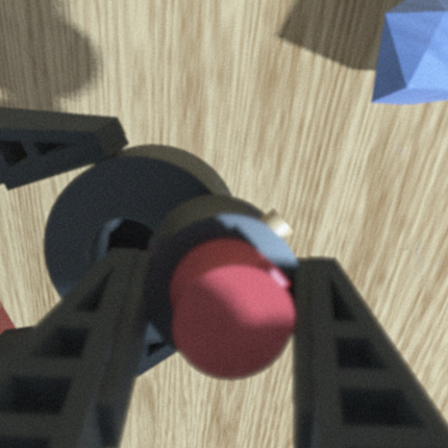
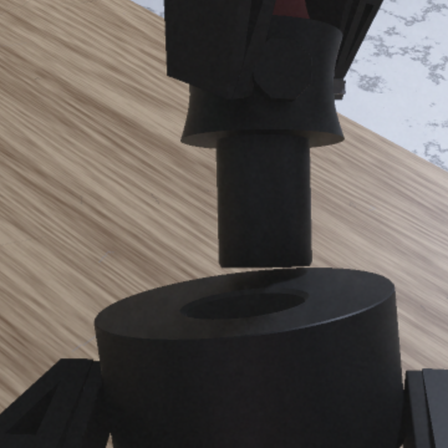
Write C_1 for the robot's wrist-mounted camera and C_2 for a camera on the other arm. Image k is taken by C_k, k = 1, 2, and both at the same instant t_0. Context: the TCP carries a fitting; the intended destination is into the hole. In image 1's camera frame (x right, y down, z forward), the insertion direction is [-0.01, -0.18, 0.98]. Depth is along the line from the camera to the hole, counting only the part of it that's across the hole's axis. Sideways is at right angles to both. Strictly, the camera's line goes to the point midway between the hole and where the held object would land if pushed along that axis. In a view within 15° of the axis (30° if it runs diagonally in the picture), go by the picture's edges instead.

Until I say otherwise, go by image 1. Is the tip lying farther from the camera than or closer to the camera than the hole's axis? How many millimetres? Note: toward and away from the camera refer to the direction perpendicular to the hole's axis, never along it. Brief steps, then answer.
Image 1: tip at (207, 234), hole at (126, 256)
Image 2: tip at (265, 266), hole at (245, 302)
Let g be the gap along the axis, d the offset away from image 1's camera, and s the offset to the right in image 1
s ≈ 13.0 mm
In image 1 it looks -13.9 mm out along the axis: 0.35 g + 0.93 d - 0.11 s = -13.9
In image 2 it looks 5.3 mm out along the axis: 0.98 g - 0.18 d + 0.11 s = 5.3
Solving: g = 1.4 mm, d = -13.9 mm
=> 13.9 mm closer

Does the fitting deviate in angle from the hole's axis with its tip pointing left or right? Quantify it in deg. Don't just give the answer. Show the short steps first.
Tip at (207, 234)
50 mm back along its center line: (234, 323)
If it were straight, that would be at (174, 320)
The difference has a component of 52.7 px right
At about 6.83 px/mm, that's 52.7 / 6.83 = 7.7 mm
Its tail end leans asin(7.7 / 50) = 9° that way, so its tip points left
=> 9° left

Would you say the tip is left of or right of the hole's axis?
Right
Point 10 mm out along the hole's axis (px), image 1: (115, 269)
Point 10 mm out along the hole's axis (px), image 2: (236, 230)
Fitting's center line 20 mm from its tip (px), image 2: (263, 141)
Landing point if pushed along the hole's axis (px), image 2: (266, 275)
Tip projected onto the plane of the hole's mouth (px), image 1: (208, 232)

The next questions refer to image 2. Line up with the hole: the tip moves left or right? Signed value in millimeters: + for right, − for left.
-3.6

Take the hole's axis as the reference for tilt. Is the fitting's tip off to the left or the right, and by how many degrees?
The left, 5°

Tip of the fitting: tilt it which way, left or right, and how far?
5° to the right

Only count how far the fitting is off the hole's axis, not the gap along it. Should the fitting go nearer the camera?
Yes
